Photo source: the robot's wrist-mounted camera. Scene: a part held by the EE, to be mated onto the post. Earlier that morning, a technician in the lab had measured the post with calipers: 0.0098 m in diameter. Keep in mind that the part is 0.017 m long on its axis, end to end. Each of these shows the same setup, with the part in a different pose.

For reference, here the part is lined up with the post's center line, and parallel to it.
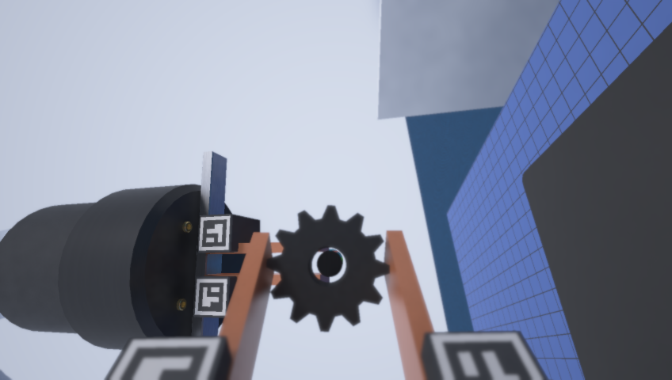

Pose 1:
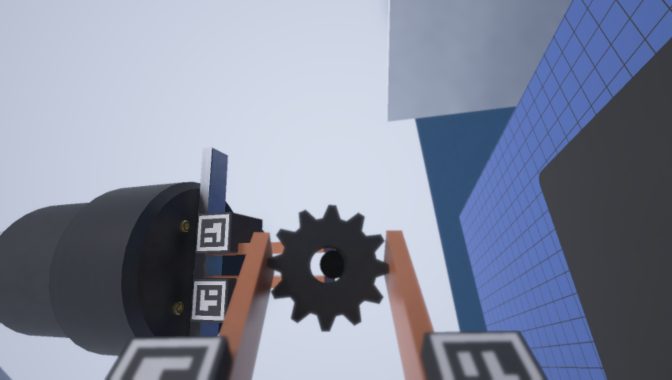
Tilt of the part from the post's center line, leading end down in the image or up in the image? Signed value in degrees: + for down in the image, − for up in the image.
0.1
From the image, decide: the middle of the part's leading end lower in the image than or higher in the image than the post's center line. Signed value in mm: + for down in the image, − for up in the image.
0.2

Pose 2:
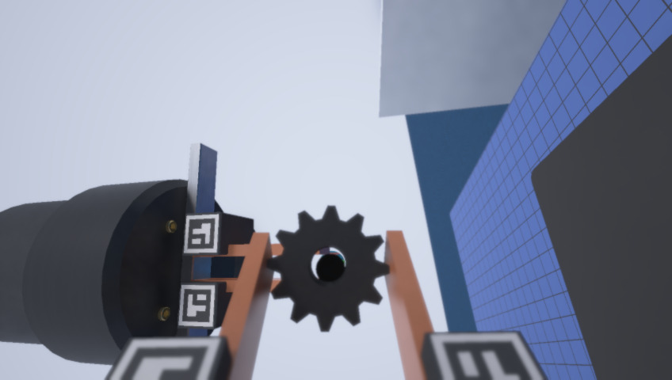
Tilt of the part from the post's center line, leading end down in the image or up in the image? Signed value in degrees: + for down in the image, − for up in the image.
-0.5
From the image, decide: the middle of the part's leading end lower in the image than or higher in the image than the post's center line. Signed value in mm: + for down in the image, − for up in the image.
-1.4

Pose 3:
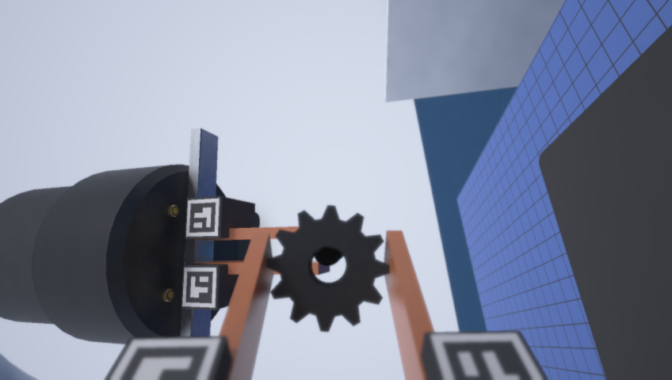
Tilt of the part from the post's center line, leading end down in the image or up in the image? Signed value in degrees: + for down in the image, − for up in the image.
2.3
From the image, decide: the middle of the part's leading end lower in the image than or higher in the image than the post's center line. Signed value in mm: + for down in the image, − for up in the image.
4.3
